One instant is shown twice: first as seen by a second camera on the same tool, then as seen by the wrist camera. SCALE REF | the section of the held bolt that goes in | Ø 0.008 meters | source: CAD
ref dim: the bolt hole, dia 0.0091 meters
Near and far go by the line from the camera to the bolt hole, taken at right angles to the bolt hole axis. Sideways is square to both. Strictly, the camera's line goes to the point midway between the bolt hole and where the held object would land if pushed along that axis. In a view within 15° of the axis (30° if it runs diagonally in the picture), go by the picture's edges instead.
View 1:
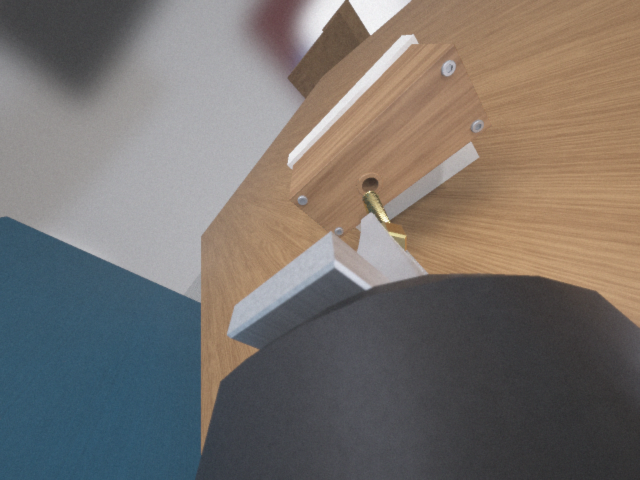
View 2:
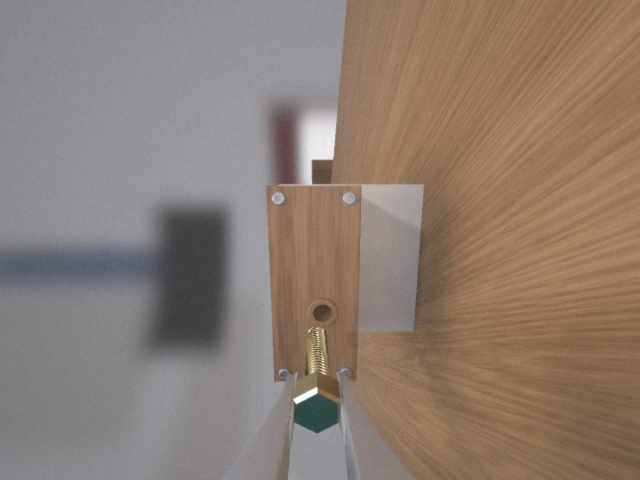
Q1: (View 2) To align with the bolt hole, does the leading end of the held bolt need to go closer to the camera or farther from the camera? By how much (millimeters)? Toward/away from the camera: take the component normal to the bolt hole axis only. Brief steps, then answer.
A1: View 2: tip at (317, 334), bolt hole at (322, 313)
View 1: tip at (370, 198), bolt hole at (370, 185)
Let g be the gap along the axis, d the offset away from view 2's camera, and s the offset to the right in view 2
s ≈ -2.6 mm
In view 2 it looks 8.2 mm out along the axis: 0.46 g + 0.89 d + 0.02 s = 8.2
In view 1 it looks -2.4 mm across the axis (right is positive): -0.96 d + 0.29 s = -2.4
Solving: g = 14.6 mm, d = 1.7 mm
Answer: closer, 1.7 mm
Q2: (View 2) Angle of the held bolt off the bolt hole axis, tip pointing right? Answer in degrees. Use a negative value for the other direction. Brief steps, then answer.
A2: Tip at (317, 334)
30 mm back along its center line: (317, 391)
If it were straight, that would be at (317, 391)
The difference has a component of 0.7 px left
At about 3.41 px/mm, that's 0.7 / 3.41 = 0.2 mm
Its tail end leans asin(0.2 / 30) = 0° that way
Answer: 0
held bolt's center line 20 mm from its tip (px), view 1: (379, 221)
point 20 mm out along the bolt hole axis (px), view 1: (378, 204)
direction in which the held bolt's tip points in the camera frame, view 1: [-0.03, -0.63, 0.78]
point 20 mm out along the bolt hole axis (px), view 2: (324, 337)
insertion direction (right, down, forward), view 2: [-0.02, -0.18, 0.98]
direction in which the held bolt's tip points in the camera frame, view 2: [-0.01, -0.18, 0.98]
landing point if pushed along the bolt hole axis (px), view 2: (317, 316)
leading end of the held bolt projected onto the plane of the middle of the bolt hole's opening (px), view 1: (364, 184)
